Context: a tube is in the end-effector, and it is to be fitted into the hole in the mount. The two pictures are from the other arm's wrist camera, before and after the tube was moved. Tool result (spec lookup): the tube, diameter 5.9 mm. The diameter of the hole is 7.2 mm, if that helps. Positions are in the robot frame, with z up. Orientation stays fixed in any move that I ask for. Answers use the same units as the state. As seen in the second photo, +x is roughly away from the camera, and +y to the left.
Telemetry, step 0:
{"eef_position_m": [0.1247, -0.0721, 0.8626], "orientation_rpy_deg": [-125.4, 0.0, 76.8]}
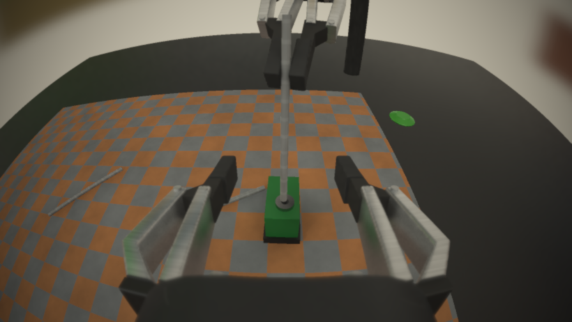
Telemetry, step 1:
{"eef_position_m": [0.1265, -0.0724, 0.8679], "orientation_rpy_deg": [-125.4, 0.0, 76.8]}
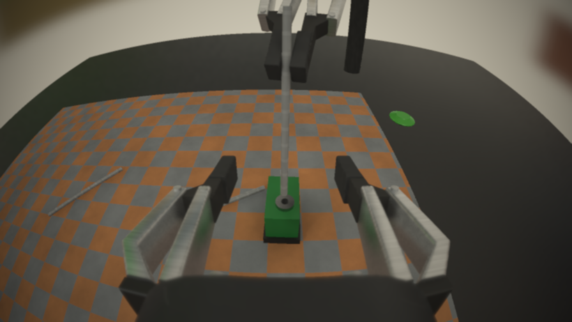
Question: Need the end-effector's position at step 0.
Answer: [0.1247, -0.0721, 0.8626]
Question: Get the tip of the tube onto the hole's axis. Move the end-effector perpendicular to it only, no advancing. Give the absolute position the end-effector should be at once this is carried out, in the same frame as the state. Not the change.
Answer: [0.1320, -0.0736, 0.8679]
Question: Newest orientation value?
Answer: [-125.4, 0.0, 76.8]
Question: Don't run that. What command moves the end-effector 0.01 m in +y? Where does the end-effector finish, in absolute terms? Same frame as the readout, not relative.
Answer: [0.1265, -0.0624, 0.8679]
